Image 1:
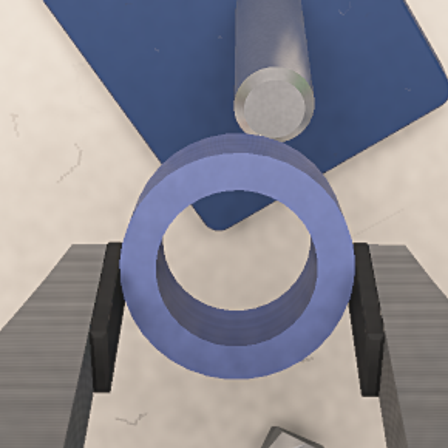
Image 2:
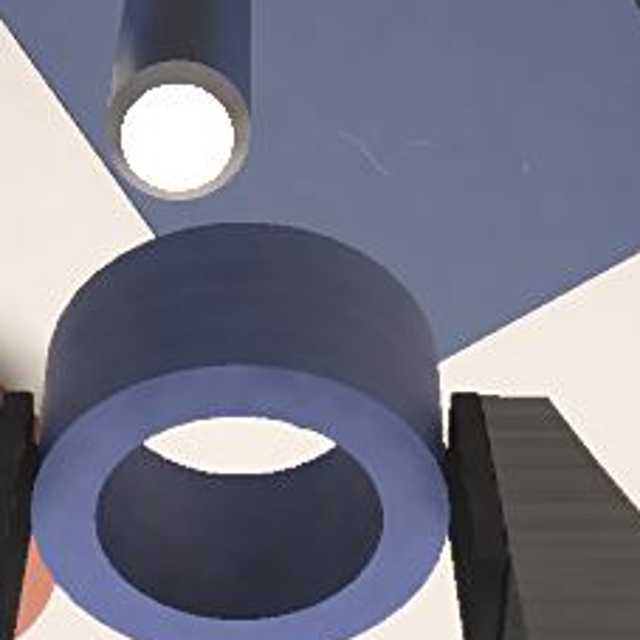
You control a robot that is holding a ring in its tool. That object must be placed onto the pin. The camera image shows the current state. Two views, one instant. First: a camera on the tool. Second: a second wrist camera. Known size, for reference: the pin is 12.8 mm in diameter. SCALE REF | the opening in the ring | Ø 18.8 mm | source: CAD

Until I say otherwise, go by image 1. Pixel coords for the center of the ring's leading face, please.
(236, 240)

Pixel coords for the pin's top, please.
(274, 109)

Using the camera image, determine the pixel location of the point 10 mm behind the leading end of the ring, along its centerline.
(236, 260)

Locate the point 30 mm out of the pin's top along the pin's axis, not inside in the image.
(278, 190)

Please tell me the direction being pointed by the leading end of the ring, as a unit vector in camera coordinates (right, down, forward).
[0.09, -0.35, 0.93]

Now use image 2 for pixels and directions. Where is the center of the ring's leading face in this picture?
(240, 377)

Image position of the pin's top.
(177, 138)

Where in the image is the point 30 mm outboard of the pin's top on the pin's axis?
(165, 284)

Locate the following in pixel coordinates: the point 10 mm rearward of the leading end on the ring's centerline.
(238, 476)

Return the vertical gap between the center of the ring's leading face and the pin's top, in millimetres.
44.9

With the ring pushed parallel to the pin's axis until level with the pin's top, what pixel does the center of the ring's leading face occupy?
(243, 139)

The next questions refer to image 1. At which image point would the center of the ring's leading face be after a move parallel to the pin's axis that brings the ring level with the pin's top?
(238, 108)

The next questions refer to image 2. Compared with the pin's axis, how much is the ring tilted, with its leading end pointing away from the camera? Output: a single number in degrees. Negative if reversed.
-14

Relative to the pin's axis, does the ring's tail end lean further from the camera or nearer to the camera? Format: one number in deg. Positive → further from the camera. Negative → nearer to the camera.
+14

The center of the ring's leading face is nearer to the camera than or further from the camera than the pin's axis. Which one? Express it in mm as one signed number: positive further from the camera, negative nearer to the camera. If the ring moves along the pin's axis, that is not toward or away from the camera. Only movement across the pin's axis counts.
-0.1
